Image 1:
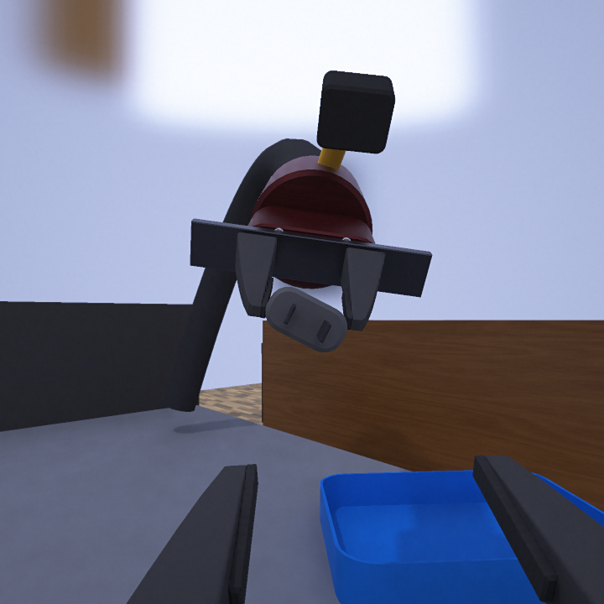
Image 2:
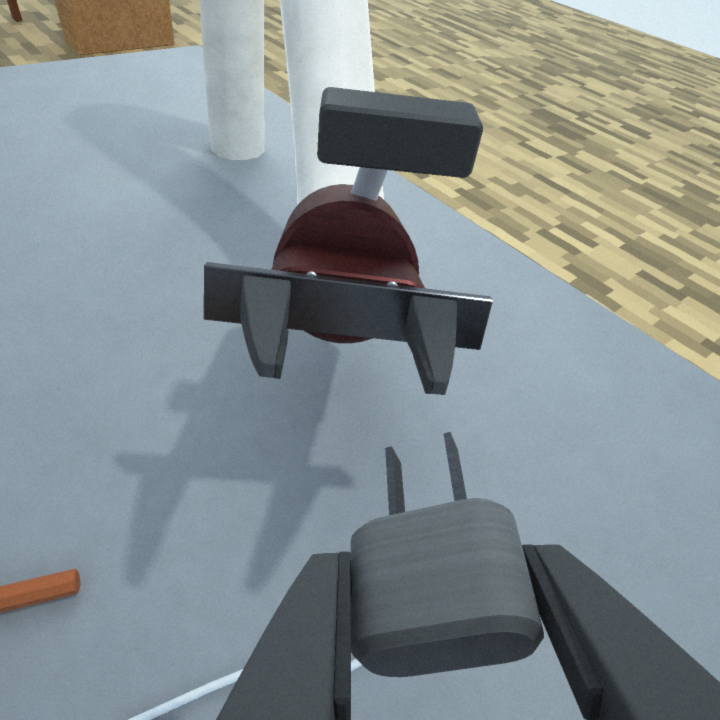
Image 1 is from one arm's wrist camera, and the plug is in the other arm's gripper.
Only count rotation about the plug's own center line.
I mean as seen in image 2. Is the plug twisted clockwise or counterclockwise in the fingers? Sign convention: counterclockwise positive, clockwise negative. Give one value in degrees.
19.5
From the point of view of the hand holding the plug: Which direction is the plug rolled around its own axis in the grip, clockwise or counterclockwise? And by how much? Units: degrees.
counterclockwise, 19.5 degrees
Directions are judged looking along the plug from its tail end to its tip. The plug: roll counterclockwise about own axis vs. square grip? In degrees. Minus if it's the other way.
19.5
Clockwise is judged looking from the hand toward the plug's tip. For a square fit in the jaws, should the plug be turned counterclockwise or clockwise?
clockwise
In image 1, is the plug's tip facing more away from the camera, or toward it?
toward
